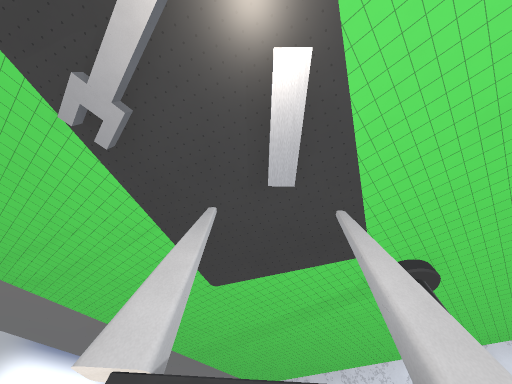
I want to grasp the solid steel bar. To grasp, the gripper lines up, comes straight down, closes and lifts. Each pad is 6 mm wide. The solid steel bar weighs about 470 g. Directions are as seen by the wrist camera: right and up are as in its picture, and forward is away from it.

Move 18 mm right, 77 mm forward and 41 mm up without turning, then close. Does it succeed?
No

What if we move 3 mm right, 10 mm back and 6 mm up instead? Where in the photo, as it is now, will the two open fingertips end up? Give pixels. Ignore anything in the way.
(217, 202) and (346, 205)

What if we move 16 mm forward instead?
(220, 207) and (327, 210)

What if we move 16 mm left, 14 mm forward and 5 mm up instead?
(200, 202) and (307, 204)

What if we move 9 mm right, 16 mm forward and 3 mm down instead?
(231, 211) and (338, 214)

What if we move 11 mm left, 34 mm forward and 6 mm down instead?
(212, 212) and (308, 215)

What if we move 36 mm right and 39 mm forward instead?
(263, 205) and (357, 208)

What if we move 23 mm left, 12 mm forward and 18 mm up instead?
(190, 185) and (300, 188)
